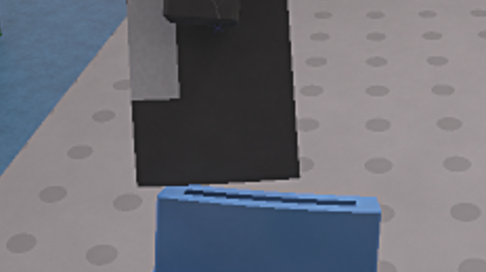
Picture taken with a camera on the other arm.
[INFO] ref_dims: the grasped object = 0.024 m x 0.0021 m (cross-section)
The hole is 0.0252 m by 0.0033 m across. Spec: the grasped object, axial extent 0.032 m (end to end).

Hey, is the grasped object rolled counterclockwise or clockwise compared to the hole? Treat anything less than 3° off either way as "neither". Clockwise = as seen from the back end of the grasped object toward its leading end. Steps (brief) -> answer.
Across its leading end, its midline runs from (137, 186) to (299, 177)
Matched to the hole, that would run from (139, 185) to (300, 179)
So it's rolled about 7° counterclockwise
=> Counterclockwise
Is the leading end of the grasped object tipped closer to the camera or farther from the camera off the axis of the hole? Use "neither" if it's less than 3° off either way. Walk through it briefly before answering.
If it were straight, the grasped object would be seen about 77° from end-on
It's seen about 81° from end-on
Its back end leans 81 - 77 = 4° farther from the camera, so its leading end points closer to the camera
=> Closer
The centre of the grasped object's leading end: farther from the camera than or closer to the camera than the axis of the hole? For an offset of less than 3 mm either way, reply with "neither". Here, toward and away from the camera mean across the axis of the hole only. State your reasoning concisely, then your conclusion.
Leading end at (218, 183), hole at (270, 199)
Gap along the axis ≈ 1.6 mm
Pushed straight in, it lands at (218, 193)
Its miss has a component of 2.3 px farther from the camera
Scale that way ≈ 1.59 px/mm
Offset = 2.3 / 1.59 = 1.4 mm
=> neither
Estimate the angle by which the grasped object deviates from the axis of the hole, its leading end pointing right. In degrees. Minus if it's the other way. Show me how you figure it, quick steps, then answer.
Leading end at (218, 183)
20 mm back along its center line: (209, 50)
If it were straight, that would be at (226, 50)
The difference has a component of 16.6 px left
At about 6.78 px/mm, that's 16.6 / 6.78 = 2.4 mm
Its back end leans asin(2.4 / 20) = 7° that way, so its leading end points right
=> 7
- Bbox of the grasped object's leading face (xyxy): [137, 176, 300, 187]
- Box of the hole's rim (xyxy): [182, 189, 356, 206]
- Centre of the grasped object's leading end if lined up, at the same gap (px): (270, 188)
